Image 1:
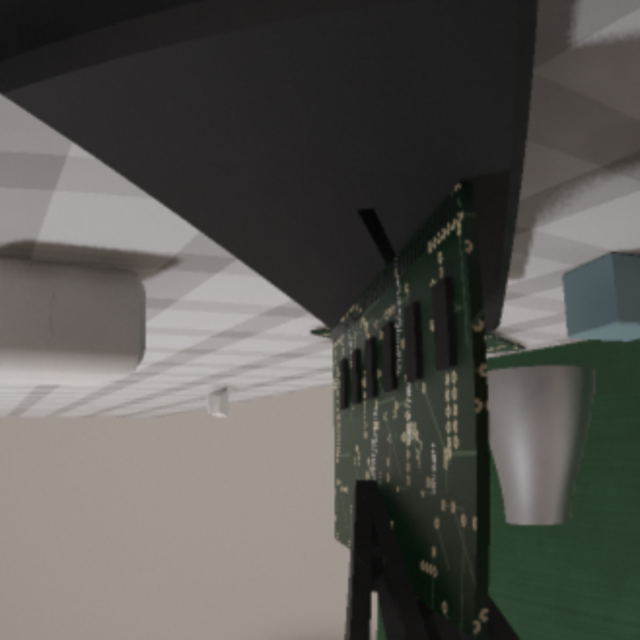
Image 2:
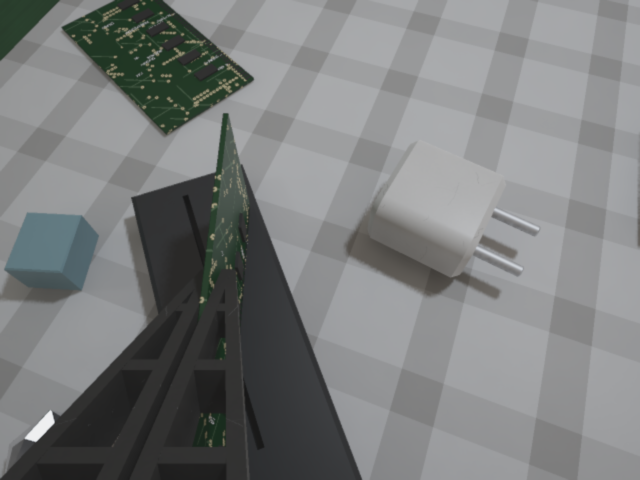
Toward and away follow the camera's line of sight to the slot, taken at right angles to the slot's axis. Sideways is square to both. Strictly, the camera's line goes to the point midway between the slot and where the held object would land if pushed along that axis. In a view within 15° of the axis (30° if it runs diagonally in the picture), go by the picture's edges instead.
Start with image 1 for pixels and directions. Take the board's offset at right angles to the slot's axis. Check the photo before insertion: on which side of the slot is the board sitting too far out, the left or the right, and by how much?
The left, 5 mm
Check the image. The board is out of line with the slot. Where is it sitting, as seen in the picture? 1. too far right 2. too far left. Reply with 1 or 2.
2
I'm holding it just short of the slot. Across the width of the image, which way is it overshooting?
To the left.
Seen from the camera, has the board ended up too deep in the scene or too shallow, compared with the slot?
Too shallow
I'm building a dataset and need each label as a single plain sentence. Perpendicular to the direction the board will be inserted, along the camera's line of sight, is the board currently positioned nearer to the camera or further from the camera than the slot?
It is positioned nearer to the camera.
